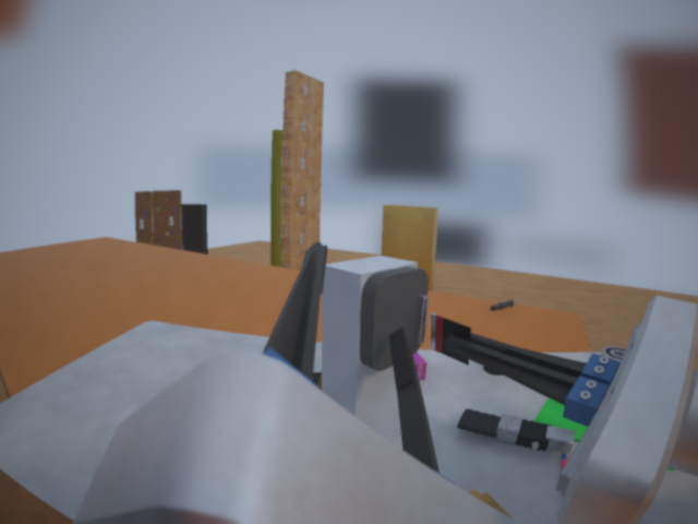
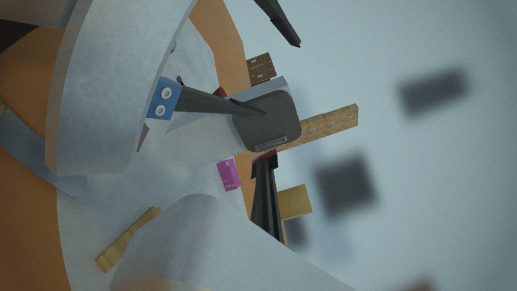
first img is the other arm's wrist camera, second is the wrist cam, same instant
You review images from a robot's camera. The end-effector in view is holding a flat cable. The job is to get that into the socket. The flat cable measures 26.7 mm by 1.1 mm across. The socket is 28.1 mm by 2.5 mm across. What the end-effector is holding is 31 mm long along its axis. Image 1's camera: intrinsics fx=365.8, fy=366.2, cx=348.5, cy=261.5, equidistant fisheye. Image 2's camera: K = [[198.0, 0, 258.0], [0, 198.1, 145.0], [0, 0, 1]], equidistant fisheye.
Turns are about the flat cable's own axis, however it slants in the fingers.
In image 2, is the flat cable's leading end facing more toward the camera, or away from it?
Away

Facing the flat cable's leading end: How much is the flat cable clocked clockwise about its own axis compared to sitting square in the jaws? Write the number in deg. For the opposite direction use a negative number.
-9

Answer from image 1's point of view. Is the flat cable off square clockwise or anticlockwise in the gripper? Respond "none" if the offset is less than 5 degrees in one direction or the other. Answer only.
Clockwise

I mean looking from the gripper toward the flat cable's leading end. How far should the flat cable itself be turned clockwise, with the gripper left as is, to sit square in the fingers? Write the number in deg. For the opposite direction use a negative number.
-9

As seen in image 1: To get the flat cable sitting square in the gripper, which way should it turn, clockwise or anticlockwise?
Anticlockwise
